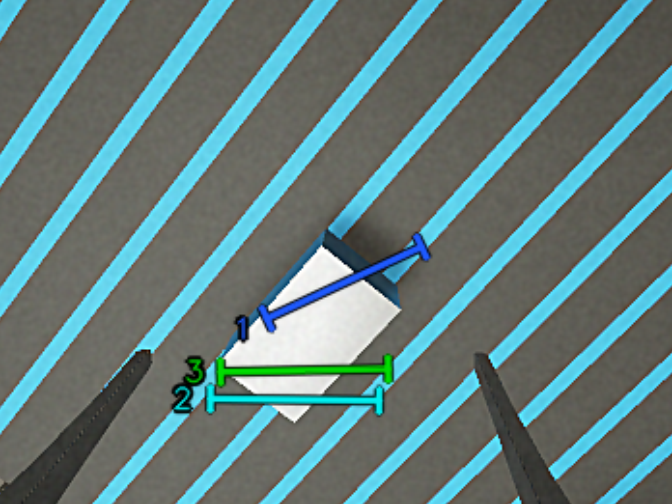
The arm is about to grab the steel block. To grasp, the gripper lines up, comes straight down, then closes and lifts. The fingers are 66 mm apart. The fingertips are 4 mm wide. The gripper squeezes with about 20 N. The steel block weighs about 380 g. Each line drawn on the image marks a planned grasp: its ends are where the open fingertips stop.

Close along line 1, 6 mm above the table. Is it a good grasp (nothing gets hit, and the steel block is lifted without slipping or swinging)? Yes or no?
No
